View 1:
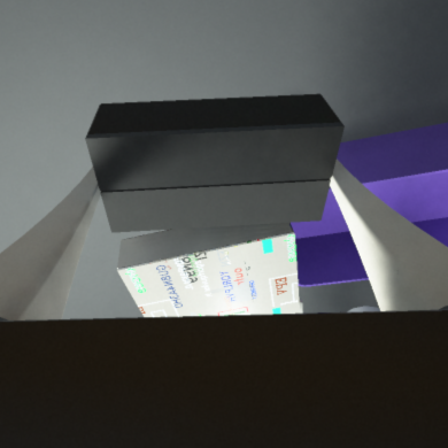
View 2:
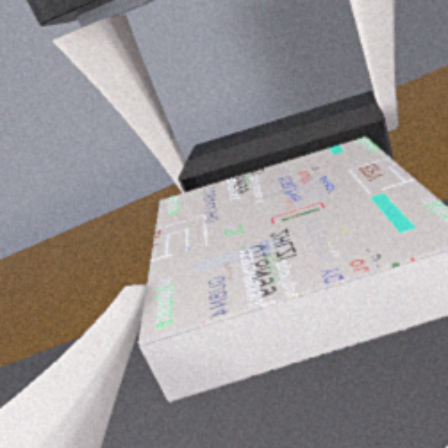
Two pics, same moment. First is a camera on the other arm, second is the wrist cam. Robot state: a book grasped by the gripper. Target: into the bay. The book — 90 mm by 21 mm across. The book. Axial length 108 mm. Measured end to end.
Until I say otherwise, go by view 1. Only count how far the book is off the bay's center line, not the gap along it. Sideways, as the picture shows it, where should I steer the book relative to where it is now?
Further right

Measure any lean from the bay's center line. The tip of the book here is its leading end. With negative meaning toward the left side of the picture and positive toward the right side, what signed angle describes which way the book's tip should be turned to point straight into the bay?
+10°

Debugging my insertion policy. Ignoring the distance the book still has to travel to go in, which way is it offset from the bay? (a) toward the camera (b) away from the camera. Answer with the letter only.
a
